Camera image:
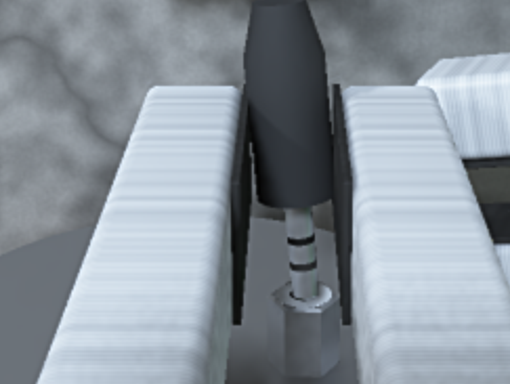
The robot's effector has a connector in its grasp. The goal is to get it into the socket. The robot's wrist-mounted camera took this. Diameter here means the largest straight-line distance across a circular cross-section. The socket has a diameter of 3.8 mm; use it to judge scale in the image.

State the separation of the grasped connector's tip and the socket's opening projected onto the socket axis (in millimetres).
1.4 mm
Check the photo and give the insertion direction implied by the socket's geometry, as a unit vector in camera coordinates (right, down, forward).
[0.00, 0.97, 0.24]
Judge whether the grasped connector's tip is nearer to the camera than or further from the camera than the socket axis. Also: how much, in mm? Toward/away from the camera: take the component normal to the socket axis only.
Nearer, 3.3 mm
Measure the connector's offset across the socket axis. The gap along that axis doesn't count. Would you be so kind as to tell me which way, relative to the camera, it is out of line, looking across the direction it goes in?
Toward the camera
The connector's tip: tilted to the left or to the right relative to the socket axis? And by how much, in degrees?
Right, 5.2 degrees
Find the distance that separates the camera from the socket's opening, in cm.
16.7 cm
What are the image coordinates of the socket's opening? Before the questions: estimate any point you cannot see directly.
(303, 294)
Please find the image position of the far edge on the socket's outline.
(303, 288)
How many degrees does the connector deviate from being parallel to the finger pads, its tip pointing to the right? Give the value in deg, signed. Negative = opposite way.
+5.2
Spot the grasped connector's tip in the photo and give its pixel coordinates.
(306, 296)
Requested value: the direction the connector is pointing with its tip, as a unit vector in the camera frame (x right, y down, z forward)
[0.09, 0.98, 0.19]
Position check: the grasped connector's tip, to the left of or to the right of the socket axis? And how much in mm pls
Right, 0.4 mm
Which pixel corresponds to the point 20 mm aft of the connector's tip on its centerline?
(292, 150)
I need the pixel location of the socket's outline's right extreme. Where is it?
(317, 294)
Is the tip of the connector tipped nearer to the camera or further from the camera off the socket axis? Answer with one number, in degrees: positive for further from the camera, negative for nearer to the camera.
-3.2
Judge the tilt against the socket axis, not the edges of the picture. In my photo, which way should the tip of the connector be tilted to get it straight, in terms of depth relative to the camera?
Away from the camera
